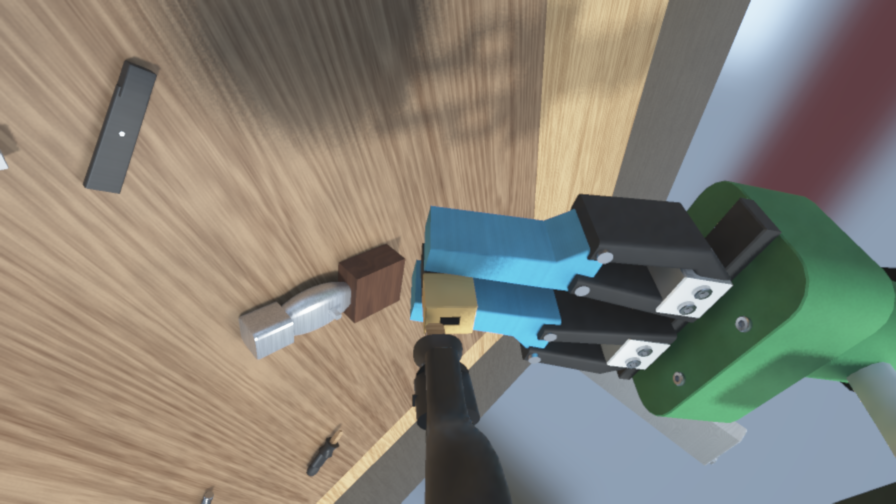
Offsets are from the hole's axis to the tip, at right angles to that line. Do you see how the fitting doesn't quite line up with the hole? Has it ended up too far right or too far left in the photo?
It's ended up too far left.
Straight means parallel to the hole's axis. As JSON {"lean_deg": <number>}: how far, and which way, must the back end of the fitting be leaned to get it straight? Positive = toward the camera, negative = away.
{"lean_deg": -18}
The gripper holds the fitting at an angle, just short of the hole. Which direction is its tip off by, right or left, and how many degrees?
Left, 3 degrees
